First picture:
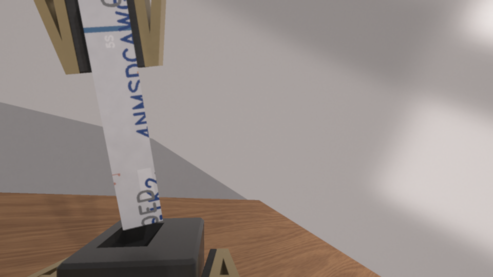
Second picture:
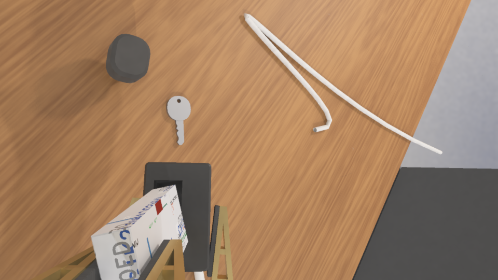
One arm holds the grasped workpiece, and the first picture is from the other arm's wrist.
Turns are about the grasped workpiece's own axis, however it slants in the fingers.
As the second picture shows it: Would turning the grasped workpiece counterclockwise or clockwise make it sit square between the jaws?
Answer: Clockwise
